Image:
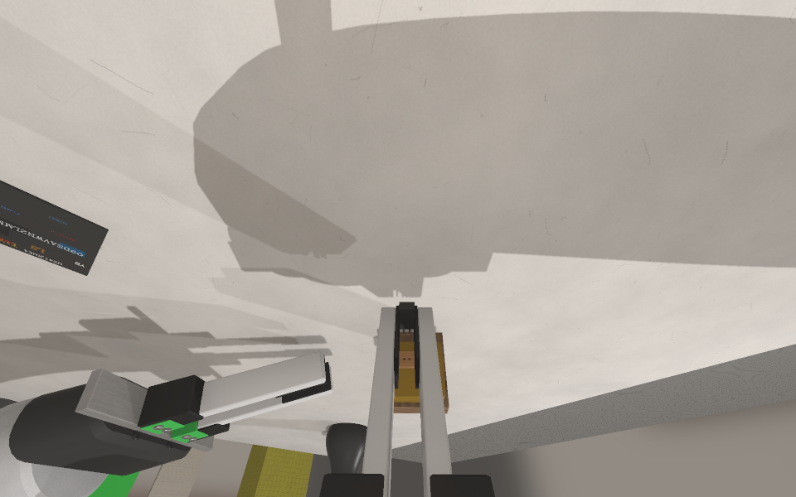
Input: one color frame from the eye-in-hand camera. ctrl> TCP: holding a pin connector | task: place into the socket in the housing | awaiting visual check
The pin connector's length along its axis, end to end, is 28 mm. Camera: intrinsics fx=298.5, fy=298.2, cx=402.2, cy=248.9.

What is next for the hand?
It's lined up and straight, so slide it straight in.
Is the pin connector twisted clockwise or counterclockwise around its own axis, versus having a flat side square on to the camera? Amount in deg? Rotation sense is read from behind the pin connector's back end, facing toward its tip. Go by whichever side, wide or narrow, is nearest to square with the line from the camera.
Can't tell exactly from this view: probably between 27° clockwise and 9° counterclockwise. I'd look again from closer, or from another side.
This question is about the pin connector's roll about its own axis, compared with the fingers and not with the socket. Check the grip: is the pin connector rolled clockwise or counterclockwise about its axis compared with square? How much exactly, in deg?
Can't tell exactly from this view: somewhere between 19° clockwise and 17° counterclockwise. A closer look or another angle would help.
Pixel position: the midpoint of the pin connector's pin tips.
(406, 332)
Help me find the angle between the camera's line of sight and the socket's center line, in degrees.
24°
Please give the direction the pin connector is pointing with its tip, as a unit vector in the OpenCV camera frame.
[0.01, 0.69, 0.72]
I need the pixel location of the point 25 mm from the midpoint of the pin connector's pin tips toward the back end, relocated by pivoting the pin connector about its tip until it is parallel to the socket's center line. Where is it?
(406, 308)
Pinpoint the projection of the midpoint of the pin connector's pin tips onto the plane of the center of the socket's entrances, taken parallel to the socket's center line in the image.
(406, 358)
